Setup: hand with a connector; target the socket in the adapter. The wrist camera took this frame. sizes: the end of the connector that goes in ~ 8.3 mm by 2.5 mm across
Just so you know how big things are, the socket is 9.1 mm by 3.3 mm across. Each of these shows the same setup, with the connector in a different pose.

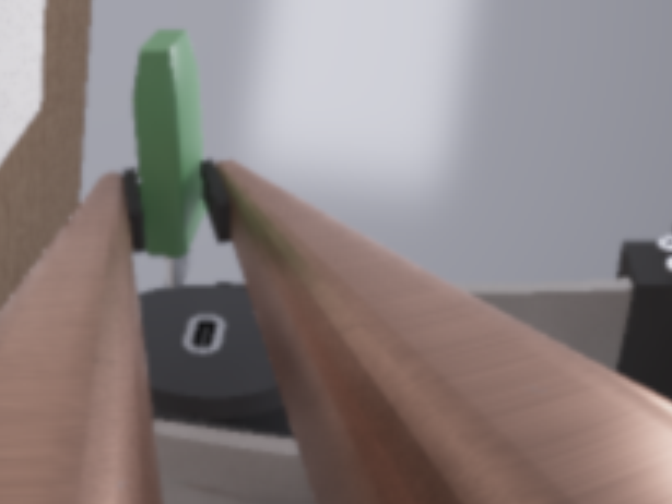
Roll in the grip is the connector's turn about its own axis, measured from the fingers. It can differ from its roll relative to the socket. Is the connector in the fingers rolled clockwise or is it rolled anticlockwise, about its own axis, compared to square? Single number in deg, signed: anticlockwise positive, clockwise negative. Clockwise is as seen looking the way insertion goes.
-20
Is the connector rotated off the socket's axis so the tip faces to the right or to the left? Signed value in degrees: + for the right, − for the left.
6
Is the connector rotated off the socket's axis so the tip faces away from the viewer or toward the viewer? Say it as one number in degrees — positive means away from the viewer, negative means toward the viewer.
5
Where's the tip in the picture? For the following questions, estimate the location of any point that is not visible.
(179, 273)

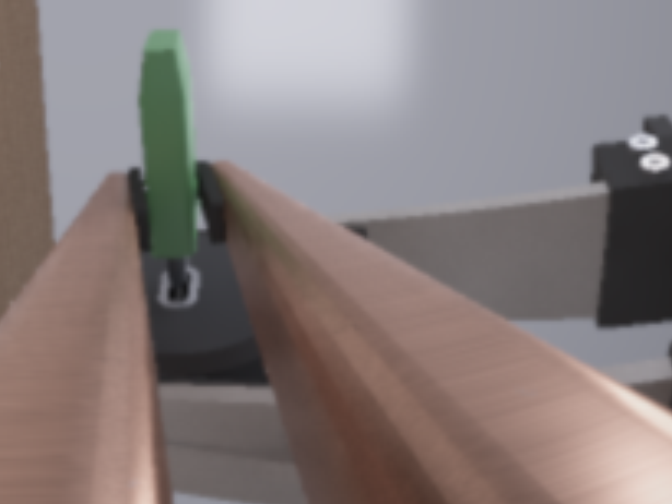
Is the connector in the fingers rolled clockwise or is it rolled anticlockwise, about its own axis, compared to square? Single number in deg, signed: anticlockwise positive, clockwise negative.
-11
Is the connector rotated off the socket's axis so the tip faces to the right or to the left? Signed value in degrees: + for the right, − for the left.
0
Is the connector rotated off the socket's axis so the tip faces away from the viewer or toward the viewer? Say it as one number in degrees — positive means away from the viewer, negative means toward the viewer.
0
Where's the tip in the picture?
(178, 274)

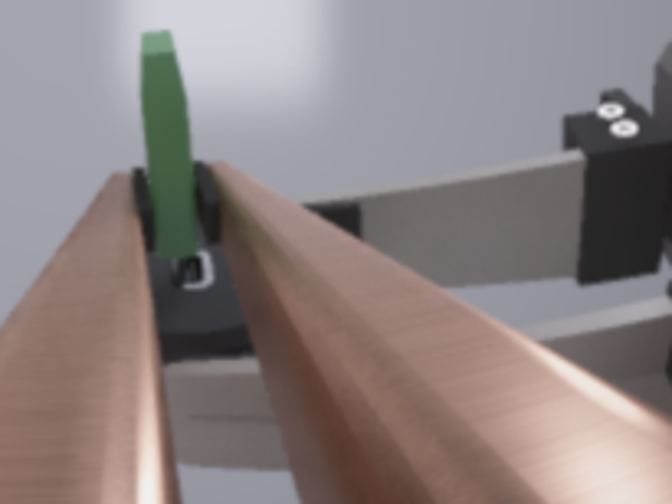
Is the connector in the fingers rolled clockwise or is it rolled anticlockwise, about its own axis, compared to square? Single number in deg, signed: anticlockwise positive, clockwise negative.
-3
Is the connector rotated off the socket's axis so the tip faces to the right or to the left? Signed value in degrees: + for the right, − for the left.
1
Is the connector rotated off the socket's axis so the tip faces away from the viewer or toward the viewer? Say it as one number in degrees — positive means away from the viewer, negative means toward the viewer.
1
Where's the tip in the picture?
(178, 273)

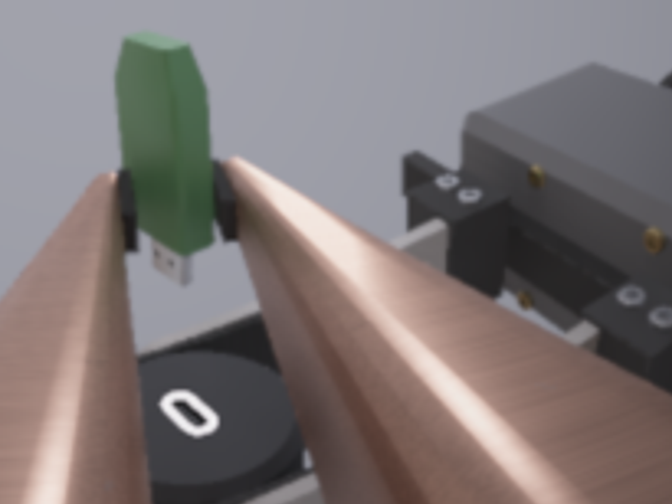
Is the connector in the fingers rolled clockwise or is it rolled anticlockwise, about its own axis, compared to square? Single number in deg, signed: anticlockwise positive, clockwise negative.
29
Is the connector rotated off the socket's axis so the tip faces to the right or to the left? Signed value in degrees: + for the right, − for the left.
0
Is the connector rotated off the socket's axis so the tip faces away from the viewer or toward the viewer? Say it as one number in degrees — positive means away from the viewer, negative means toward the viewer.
0
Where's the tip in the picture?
(172, 274)

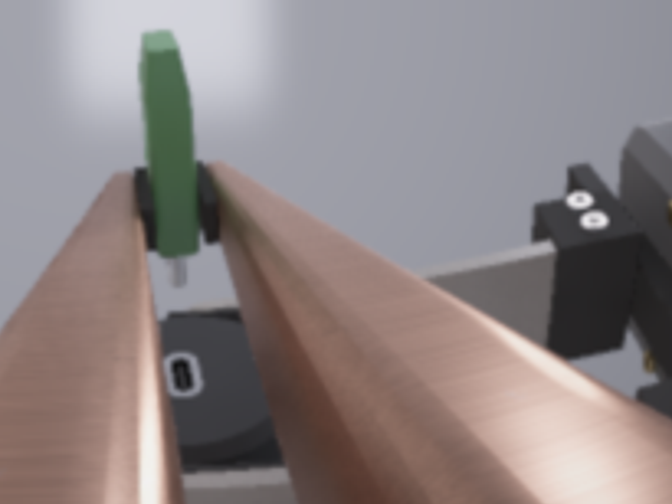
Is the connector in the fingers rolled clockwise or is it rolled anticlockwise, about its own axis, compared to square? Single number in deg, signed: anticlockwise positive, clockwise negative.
0
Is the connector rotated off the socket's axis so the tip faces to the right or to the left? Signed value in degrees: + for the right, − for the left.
0
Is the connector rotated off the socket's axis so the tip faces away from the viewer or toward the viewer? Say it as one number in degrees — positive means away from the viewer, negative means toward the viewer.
0
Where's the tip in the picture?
(176, 274)

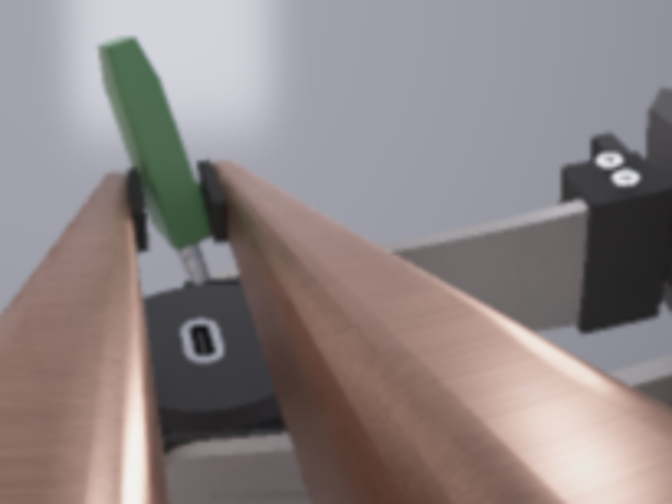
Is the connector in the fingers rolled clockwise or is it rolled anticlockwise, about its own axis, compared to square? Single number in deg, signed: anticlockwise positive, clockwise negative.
8
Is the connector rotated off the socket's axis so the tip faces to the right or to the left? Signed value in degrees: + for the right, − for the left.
15
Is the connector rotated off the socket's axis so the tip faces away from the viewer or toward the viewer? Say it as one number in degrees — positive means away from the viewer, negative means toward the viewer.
-7
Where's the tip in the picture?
(197, 274)

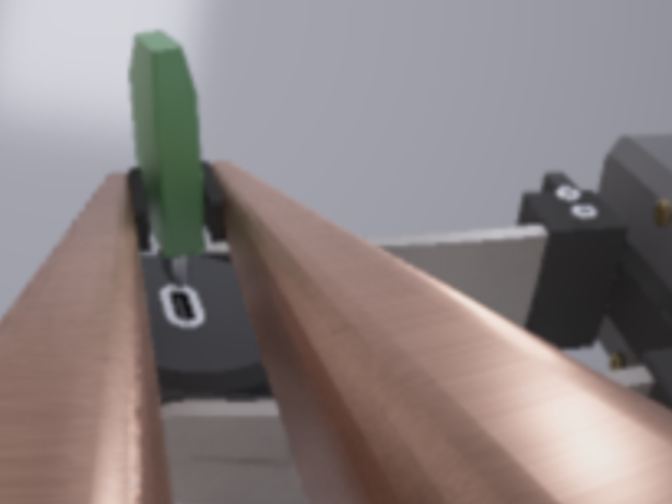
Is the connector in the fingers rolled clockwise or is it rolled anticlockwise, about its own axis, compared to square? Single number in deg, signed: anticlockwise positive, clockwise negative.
10
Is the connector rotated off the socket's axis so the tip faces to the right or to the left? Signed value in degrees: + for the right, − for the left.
10
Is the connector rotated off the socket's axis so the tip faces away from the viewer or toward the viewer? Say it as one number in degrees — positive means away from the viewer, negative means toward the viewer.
2
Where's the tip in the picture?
(174, 274)

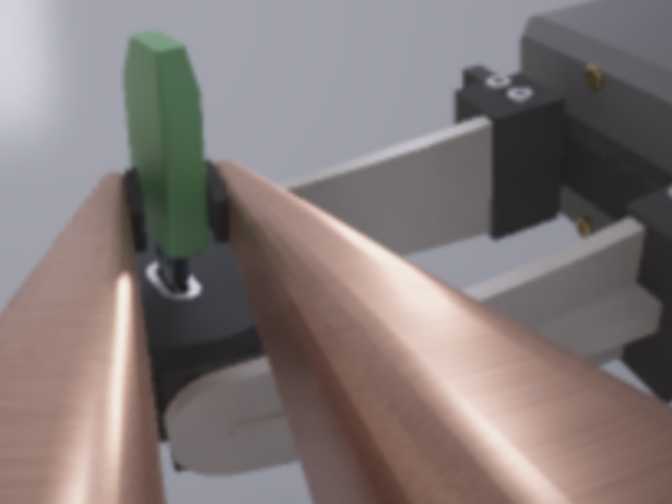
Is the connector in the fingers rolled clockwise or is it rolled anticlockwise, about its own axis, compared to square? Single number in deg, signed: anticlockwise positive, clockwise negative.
17
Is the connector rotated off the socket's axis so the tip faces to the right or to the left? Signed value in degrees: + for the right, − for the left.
0
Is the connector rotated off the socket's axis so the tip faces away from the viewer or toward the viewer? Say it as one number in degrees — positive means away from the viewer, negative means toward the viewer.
0
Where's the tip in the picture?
(173, 274)
